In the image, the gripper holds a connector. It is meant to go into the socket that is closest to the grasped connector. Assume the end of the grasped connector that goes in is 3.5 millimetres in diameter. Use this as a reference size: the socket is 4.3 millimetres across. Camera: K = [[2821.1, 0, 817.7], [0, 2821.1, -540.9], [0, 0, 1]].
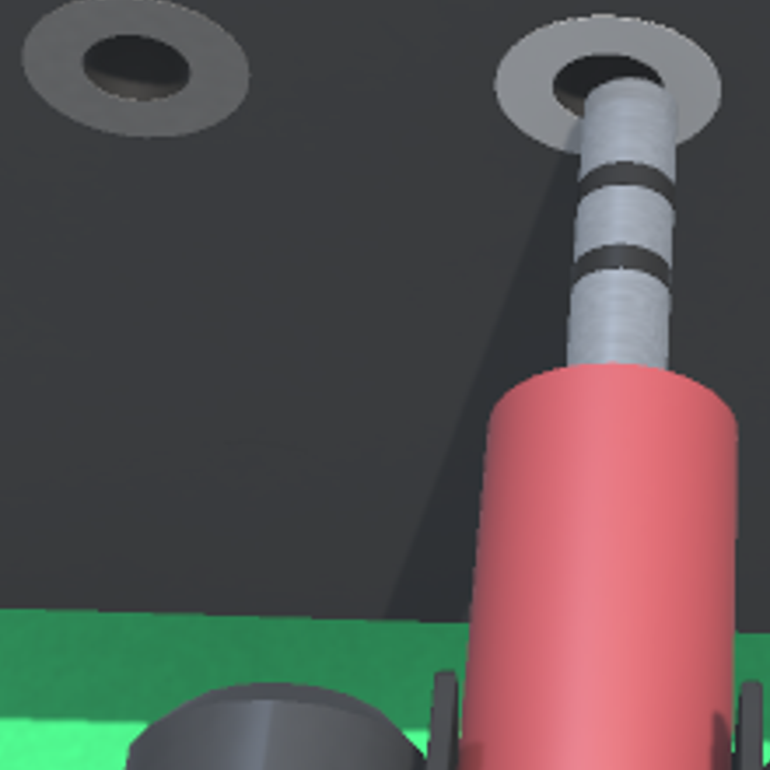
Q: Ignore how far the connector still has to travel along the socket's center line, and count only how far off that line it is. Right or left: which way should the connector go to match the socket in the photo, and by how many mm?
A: Left, 1 mm
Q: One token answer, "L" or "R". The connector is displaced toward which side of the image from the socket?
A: R
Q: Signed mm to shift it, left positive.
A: 1 mm
